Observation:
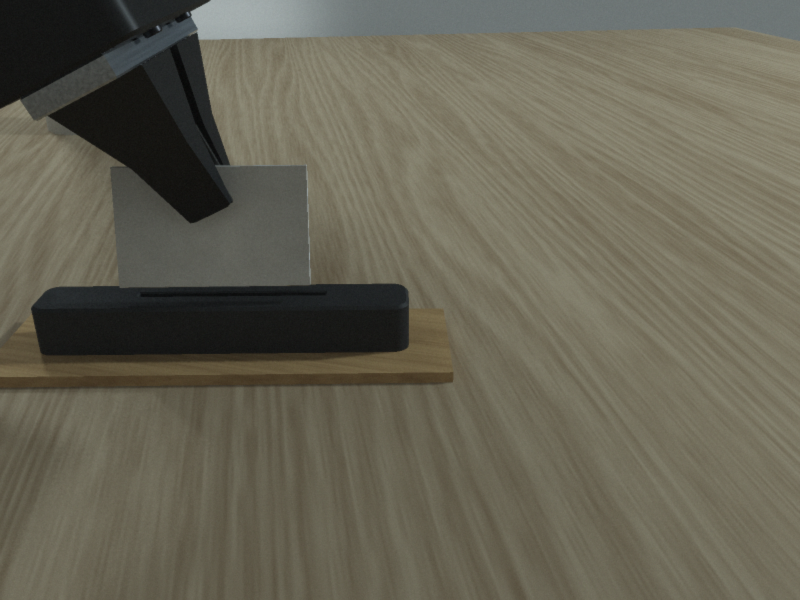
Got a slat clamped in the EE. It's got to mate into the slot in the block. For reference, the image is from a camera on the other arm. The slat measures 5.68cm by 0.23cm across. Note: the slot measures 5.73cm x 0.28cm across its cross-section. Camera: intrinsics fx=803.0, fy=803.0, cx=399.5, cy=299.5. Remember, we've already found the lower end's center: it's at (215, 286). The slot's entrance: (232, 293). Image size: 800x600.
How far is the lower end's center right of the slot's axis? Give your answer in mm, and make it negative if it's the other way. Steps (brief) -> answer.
Lower end at (215, 286), slot at (232, 293)
Gap along the axis ≈ 4.9 mm
Pushed straight in, it lands at (217, 300)
Its miss has a component of 15.8 px left
Scale that way ≈ 3.35 px/mm
Offset = 15.8 / 3.35 = 4.7 mm
Answer: -4.7

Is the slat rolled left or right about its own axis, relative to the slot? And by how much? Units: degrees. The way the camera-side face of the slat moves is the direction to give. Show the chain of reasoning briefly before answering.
Across its lower end, its midline runs from (121, 287) to (309, 284)
Matched to the slot, that would run from (121, 287) to (309, 284)
So it's rolled about 0°
Answer: 0°

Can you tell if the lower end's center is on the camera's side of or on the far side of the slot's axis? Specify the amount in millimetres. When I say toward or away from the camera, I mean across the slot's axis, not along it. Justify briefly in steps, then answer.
Lower end at (215, 286), slot at (232, 293)
Gap along the axis ≈ 4.9 mm
Pushed straight in, it lands at (217, 300)
Its miss has a component of 5.8 px towards the camera
Scale that way ≈ 1.35 px/mm
Offset = 5.8 / 1.35 = 4.3 mm
Answer: Camera's side, 4.3 mm

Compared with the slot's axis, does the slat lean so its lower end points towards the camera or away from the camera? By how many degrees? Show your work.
If it were straight, the slat would be seen about 66° from end-on
It's seen about 80° from end-on
Its top leans 80 - 66 = 14° away from the camera, so its lower end points towards the camera
Answer: Towards, 14°

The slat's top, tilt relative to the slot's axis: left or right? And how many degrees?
Right, 3°

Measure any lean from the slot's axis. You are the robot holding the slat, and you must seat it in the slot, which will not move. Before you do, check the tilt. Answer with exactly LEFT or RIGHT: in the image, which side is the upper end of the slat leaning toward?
RIGHT
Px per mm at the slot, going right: 3.3
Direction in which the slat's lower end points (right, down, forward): [0.01, 0.98, 0.19]
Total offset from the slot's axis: 6.4 mm
